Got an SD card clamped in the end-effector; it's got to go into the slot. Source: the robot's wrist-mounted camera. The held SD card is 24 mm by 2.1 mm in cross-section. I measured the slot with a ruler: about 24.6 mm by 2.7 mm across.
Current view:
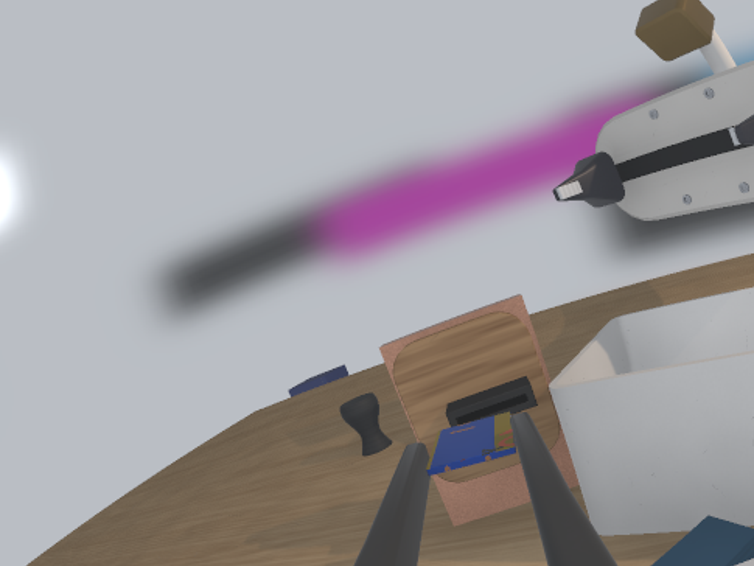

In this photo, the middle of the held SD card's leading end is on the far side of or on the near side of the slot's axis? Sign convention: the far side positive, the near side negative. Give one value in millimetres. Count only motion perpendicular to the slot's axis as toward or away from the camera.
2.7
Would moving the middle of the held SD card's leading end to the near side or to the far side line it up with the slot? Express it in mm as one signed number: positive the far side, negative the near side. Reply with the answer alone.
-2.7
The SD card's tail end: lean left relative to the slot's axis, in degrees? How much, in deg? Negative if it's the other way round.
2
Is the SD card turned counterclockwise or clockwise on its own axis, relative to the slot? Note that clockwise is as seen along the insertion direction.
clockwise
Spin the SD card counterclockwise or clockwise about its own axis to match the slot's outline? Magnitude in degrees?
4° counterclockwise
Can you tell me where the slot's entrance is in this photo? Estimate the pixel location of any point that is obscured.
[491, 409]
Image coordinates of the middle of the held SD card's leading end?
[474, 424]
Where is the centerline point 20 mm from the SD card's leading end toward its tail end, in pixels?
[472, 445]
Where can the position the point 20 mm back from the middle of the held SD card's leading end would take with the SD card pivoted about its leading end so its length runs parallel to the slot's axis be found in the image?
[474, 444]
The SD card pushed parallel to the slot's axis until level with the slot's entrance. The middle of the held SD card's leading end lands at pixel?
[474, 419]
